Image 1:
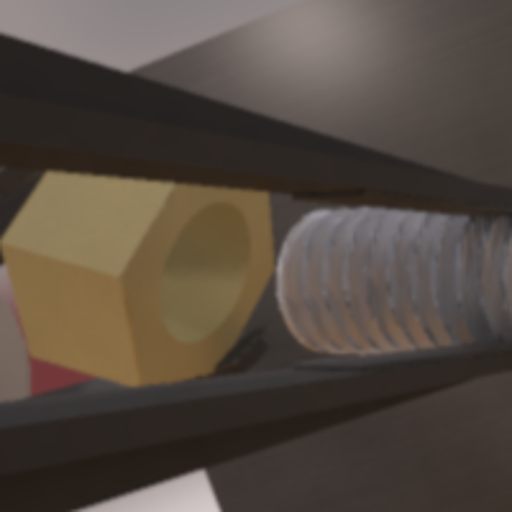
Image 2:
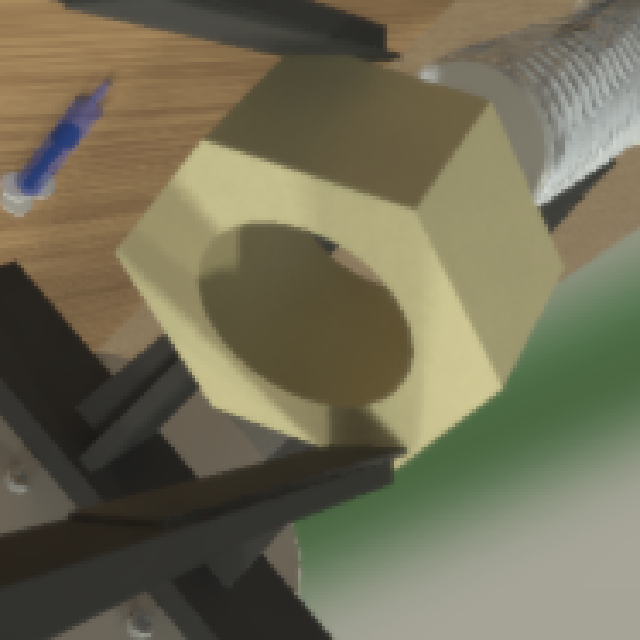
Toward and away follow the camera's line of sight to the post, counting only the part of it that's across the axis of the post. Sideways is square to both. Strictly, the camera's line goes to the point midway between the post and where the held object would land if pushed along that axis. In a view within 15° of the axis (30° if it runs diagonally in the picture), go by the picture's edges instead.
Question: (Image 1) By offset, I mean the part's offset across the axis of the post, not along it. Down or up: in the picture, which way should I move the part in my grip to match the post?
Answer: down
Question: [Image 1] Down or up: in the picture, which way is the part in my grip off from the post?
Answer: up
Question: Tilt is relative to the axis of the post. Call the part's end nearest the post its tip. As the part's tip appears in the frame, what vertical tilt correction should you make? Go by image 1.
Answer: Tip tilted up
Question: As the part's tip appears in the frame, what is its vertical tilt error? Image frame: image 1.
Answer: Tip tilted down
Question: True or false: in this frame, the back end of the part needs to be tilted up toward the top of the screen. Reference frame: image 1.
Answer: False
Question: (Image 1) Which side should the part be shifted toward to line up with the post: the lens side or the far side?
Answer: the far side
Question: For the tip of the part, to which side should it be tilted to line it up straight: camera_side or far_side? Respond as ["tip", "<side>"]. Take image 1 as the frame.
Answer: ["tip", "camera_side"]
